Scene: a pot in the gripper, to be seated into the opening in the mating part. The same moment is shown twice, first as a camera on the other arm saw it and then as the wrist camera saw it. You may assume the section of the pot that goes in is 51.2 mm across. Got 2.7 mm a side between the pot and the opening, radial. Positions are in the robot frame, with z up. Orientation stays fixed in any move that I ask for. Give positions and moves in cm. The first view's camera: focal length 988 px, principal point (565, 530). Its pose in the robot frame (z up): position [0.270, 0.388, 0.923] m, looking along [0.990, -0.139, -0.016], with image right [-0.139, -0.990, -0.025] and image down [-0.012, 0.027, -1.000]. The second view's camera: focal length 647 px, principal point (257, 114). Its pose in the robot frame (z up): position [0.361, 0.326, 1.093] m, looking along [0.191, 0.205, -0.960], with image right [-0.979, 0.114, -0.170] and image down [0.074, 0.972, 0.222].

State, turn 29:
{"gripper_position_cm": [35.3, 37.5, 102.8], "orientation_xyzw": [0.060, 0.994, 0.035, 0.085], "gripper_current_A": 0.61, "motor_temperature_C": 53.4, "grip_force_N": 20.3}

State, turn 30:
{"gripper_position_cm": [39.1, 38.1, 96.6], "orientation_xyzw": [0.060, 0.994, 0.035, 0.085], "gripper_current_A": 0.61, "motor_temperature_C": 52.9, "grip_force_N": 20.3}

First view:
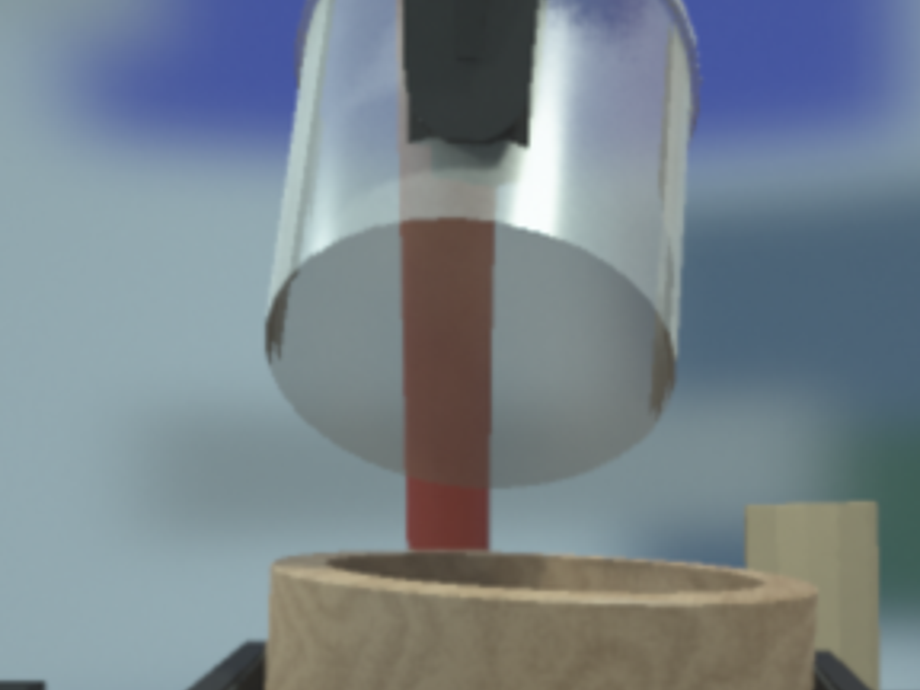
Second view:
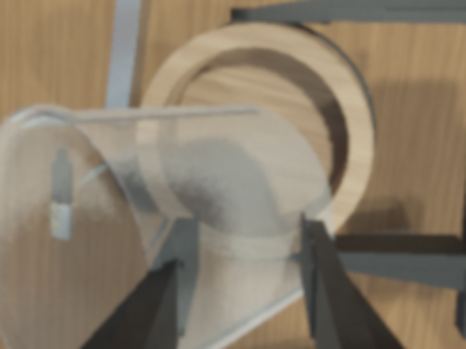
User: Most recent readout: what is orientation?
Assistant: [0.060, 0.994, 0.035, 0.085]
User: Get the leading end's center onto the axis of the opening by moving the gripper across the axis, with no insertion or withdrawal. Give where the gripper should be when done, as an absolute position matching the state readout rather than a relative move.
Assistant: [39.4, 37.0, 96.5]
